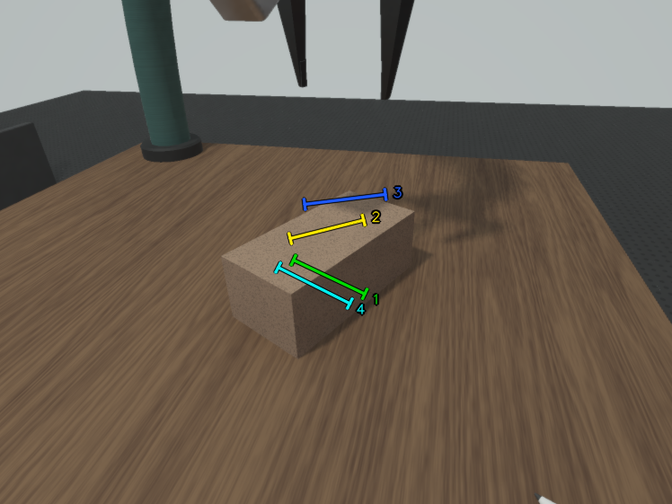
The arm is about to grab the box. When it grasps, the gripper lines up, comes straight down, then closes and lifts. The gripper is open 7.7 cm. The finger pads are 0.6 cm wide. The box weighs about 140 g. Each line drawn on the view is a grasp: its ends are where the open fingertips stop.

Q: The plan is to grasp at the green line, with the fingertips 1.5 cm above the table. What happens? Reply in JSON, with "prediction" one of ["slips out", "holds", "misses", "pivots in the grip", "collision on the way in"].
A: {"prediction": "holds"}
